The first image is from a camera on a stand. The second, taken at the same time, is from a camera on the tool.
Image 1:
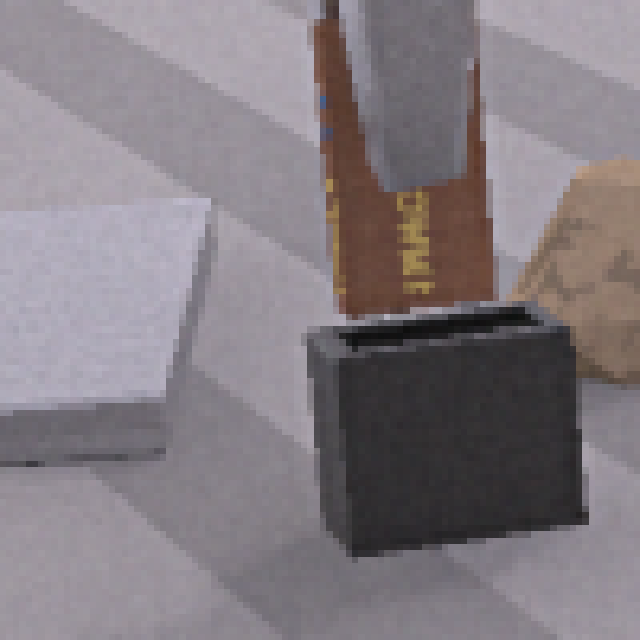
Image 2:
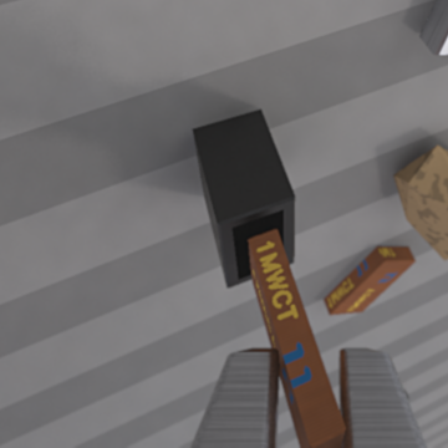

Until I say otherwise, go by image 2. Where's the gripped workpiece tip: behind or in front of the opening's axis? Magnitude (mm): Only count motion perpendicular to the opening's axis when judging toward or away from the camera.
1.8 mm in front

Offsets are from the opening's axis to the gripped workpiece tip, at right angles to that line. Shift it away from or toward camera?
Away
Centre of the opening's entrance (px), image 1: [437, 327]
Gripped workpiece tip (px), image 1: [416, 305]
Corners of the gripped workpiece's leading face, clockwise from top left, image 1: [335, 310], [485, 290], [498, 300], [347, 321]
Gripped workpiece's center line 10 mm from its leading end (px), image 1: [407, 200]
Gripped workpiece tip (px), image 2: [263, 254]
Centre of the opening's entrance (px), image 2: [259, 246]
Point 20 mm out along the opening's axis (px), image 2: [300, 376]
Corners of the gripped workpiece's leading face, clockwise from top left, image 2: [247, 238], [276, 227], [277, 269], [251, 279]
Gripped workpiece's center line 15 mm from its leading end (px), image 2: [294, 352]
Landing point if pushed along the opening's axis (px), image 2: [259, 241]
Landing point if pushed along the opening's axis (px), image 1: [419, 330]

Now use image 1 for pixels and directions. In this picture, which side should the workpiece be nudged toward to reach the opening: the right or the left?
It should be nudged toward the right.

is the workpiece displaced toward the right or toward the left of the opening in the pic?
toward the left
